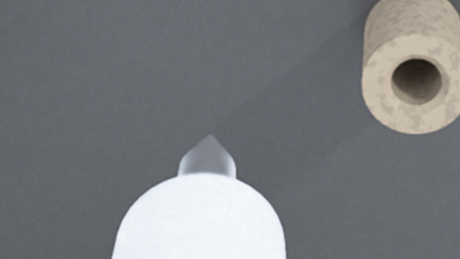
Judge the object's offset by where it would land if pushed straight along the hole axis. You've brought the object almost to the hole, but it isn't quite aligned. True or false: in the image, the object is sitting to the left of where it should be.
True
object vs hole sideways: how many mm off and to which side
21.1 mm, left
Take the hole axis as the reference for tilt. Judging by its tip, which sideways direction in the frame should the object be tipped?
Right
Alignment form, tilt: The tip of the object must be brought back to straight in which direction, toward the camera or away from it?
The tip must be brought back 5° toward the camera.
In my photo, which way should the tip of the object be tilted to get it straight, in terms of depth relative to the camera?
Toward the camera
